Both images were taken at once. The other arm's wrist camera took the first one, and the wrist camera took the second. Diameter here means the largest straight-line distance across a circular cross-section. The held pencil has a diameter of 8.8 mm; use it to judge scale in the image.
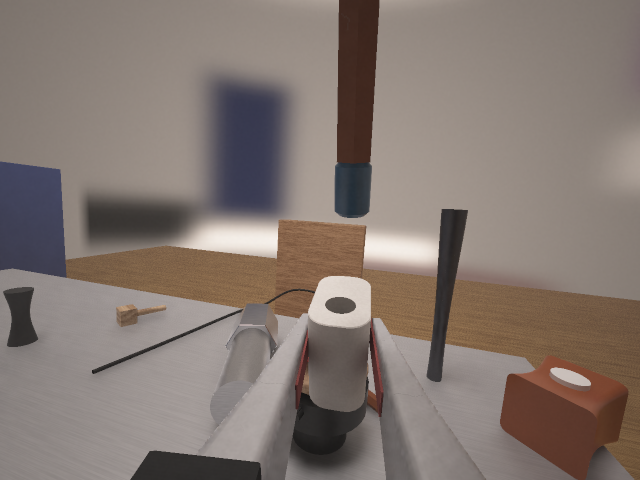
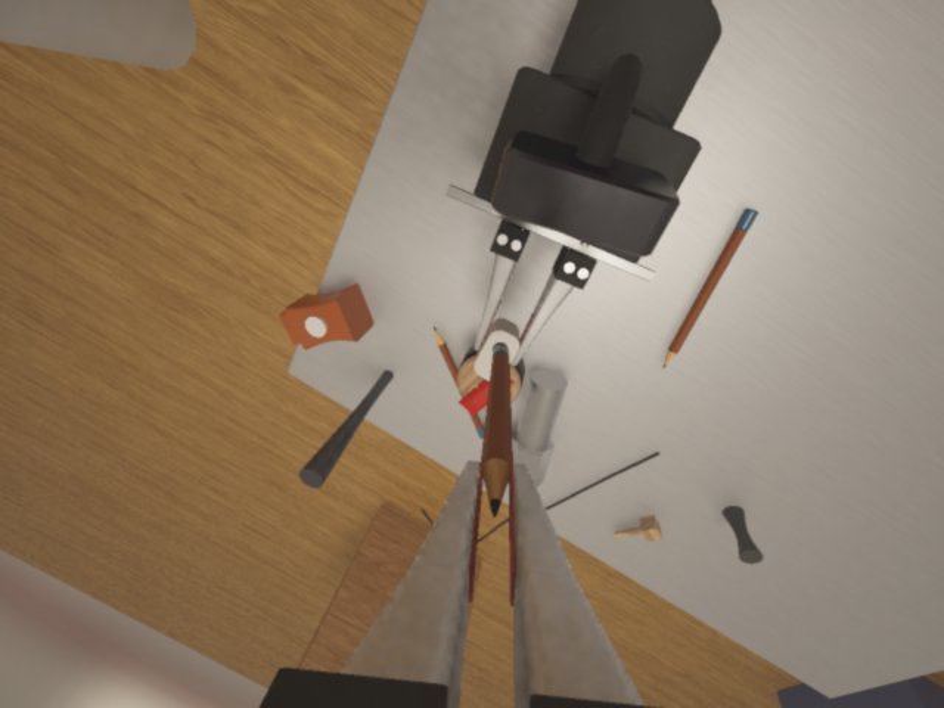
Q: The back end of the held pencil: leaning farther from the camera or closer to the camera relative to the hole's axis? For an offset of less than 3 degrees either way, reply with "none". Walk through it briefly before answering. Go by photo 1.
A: Leading end at (351, 214)
30 mm back along its center line: (356, 77)
If it were straight, that would be at (357, 79)
The difference has a component of 1.4 px closer to the camera
At about 1.08 px/mm, that's 1.4 / 1.08 = 1.3 mm
Its back end leans asin(1.3 / 30) = 2° that way, so its leading end points farther from the camera
=> none
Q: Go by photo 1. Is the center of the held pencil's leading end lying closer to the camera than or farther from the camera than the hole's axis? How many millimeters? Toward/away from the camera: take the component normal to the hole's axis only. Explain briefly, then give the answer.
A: Photo 1: leading end at (351, 214), hole at (340, 304)
Photo 2: leading end at (501, 352), hole at (500, 349)
Let g be the gap along the axis, d the offset away from photo 1's camera, and s the offset to the right in photo 1
s ≈ 2.2 mm
In photo 1 it looks 22.6 mm out along the axis: 0.85 g + 0.53 d - 0.01 s = 22.6
In photo 2 it looks 1.1 mm out along the axis: 0.31 g + 0.91 d - 0.28 s = 1.1
Solving: g = 32.3 mm, d = -9.1 mm
=> 9.1 mm closer
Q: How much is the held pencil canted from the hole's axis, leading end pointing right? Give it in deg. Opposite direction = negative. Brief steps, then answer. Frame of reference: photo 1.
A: Leading end at (351, 214)
30 mm back along its center line: (356, 77)
If it were straight, that would be at (357, 79)
The difference has a component of 1.1 px left
At about 4.69 px/mm, that's 1.1 / 4.69 = 0.2 mm
Its back end leans asin(0.2 / 30) = 0° that way
=> 0
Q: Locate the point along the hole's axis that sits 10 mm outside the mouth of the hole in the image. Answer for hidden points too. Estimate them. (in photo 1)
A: (341, 277)
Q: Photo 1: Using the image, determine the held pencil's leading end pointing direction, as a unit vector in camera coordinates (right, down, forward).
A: [0.01, 0.93, 0.37]
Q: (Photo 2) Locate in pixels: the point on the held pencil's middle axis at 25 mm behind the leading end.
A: (500, 367)
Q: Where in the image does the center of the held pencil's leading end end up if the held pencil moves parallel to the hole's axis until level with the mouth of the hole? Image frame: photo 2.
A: (502, 335)
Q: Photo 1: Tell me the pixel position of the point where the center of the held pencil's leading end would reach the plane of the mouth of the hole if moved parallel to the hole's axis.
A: (347, 321)
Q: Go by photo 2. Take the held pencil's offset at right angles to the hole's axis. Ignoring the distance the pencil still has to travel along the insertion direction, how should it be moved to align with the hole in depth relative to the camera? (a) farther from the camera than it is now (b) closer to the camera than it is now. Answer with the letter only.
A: a
